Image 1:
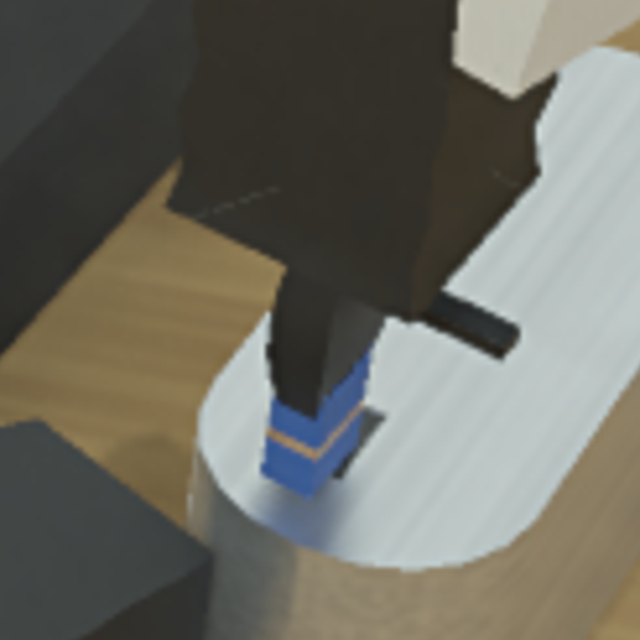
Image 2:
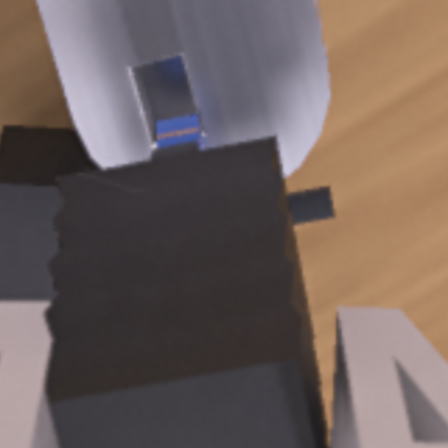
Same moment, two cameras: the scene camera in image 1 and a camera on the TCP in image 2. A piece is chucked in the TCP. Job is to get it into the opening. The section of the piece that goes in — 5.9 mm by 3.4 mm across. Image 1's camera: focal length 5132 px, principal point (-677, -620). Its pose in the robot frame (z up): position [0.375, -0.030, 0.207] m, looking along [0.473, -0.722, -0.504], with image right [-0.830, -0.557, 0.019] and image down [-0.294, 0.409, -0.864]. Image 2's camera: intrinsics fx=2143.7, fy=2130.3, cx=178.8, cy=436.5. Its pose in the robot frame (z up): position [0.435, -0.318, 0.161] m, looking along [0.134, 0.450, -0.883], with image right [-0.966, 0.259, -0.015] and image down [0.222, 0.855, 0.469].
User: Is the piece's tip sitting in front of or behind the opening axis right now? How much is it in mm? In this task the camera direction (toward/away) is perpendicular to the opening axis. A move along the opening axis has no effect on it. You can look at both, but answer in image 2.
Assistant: Behind, 3.8 mm
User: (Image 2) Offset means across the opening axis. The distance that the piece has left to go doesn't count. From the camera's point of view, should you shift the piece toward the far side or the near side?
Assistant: The near side
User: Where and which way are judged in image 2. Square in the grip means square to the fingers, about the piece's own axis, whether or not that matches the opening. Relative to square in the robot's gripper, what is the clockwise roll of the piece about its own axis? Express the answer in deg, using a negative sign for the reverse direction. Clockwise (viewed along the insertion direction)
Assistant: -12
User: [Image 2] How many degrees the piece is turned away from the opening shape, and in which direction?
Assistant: 4° clockwise
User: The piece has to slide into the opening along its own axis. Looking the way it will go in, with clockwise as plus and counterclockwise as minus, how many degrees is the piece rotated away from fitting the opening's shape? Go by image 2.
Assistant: +4°
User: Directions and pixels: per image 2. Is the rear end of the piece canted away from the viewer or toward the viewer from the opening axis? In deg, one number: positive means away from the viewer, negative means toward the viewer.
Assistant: +1
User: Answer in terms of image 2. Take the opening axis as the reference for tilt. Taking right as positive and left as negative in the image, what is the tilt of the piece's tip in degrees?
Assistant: -2°
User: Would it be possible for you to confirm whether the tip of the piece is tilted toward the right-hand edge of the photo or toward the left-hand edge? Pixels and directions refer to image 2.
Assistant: It is tilted toward the left-hand edge.
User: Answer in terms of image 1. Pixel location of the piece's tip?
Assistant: (308, 461)
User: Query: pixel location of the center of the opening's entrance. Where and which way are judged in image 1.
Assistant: (329, 432)
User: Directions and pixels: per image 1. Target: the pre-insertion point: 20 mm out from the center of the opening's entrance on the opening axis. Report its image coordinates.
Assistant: (369, 174)
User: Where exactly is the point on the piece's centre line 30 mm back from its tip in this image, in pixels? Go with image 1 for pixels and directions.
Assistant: (372, 76)
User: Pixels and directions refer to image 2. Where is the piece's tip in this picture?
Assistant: (183, 149)
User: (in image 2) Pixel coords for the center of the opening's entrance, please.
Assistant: (167, 101)
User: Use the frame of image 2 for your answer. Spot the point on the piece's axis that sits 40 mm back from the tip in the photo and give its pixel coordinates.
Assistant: (192, 378)
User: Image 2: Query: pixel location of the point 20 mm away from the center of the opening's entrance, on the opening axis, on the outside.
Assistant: (161, 191)
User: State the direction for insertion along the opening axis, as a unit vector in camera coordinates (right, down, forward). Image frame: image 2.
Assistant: [0.01, -0.47, 0.88]
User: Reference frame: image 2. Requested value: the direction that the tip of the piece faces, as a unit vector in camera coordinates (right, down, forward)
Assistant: [-0.01, -0.49, 0.87]
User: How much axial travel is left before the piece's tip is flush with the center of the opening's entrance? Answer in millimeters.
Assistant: 0.9 mm
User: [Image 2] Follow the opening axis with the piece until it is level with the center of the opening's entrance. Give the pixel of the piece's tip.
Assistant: (184, 146)
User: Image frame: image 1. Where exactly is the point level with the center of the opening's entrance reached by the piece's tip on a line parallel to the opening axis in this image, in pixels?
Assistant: (306, 472)
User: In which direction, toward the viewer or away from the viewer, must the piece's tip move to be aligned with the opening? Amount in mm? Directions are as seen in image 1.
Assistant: Away, 4.0 mm
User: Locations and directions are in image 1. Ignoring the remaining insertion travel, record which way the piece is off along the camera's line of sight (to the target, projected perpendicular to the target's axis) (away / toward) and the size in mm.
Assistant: Toward, 4.0 mm
